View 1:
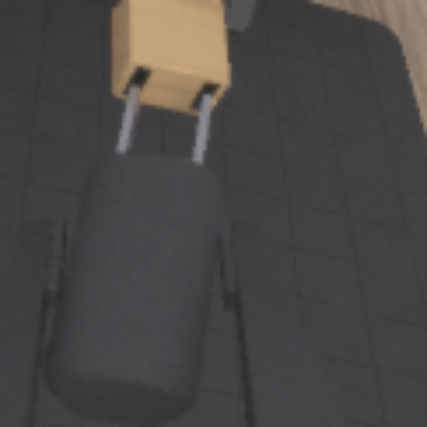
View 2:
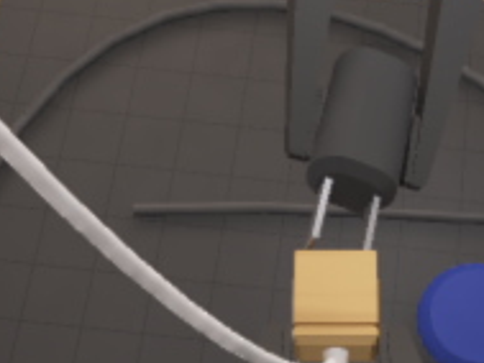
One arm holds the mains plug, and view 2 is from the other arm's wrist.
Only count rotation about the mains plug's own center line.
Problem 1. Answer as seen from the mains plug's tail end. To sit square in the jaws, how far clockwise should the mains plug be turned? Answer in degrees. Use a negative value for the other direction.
0
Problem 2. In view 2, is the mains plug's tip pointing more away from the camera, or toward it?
Toward
